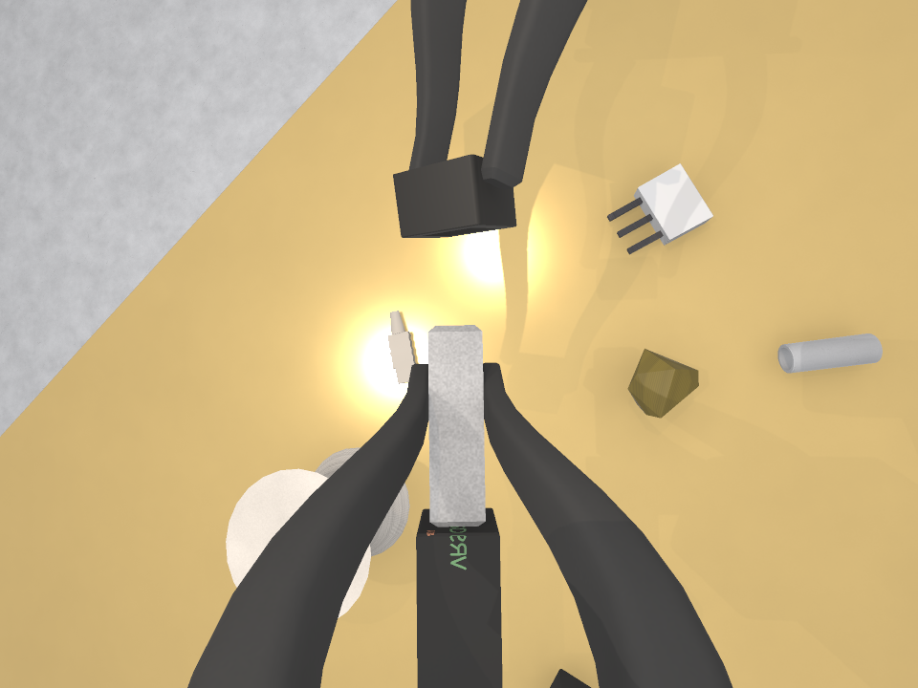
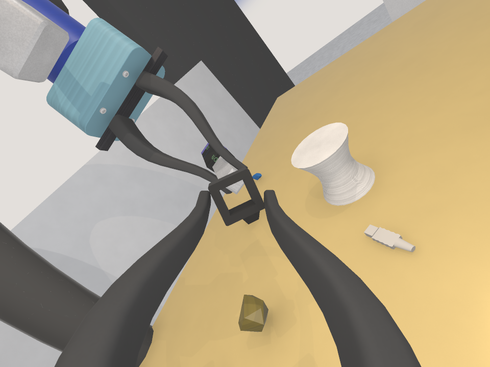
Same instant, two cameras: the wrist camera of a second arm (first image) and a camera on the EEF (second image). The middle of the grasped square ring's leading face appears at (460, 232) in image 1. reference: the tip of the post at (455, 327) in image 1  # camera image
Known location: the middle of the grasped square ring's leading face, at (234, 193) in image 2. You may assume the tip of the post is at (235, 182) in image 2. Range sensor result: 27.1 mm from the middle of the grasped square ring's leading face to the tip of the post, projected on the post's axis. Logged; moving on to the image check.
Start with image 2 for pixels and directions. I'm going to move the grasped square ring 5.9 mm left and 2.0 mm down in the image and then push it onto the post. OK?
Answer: No. That move goes the wrong way. Tilt the grasped square ring's rear end 6.6° right and 12.4° down in the image, pivoting on its leading end. Turn it 30.7° counterclockwise, as seen from its rear end. Shift the grasped square ring 5.9 mm right and 2.0 mm down in the image. Then push it straight on.
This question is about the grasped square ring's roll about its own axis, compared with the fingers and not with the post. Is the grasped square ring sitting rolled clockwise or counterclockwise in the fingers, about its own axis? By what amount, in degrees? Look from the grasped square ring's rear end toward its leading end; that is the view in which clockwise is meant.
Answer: 24.0° counterclockwise
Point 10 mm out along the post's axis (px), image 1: (454, 294)
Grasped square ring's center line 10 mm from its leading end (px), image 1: (456, 196)
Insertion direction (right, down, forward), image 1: [0.01, 1.00, -0.05]
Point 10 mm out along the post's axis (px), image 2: (238, 186)
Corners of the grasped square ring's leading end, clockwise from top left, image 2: (208, 183), (244, 166), (260, 202), (225, 219)
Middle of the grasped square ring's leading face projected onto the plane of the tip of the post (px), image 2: (227, 180)
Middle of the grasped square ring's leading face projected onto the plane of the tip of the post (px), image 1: (462, 325)
